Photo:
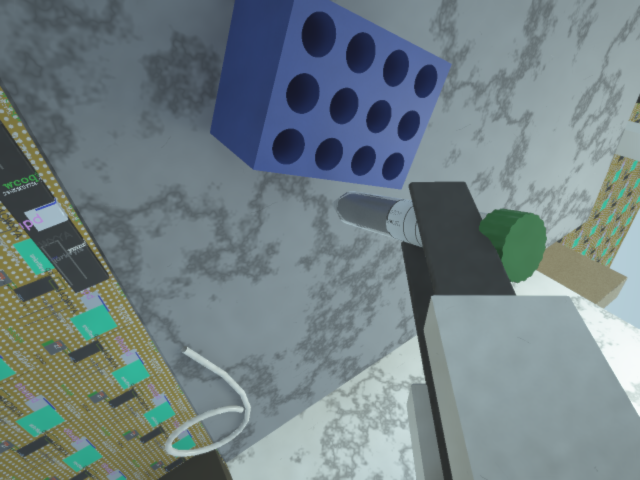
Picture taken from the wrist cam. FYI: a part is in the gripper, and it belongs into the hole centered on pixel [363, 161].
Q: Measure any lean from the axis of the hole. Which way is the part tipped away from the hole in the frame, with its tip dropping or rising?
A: dropping
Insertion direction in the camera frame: [-0.55, -0.47, 0.69]
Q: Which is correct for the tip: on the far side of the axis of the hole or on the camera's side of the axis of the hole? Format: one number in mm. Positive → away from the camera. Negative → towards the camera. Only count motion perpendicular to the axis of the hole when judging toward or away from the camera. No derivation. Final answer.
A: -8.5
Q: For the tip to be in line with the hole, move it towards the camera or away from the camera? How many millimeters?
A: 8.5 mm away
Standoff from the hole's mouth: 8.1 mm
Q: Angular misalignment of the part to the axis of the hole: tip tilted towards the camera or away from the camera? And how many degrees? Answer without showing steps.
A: 13.3 deg away
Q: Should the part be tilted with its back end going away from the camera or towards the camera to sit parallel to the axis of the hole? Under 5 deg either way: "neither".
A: Away
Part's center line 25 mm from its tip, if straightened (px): x=362, y=223
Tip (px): x=336, y=203
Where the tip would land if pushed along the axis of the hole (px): x=328, y=198
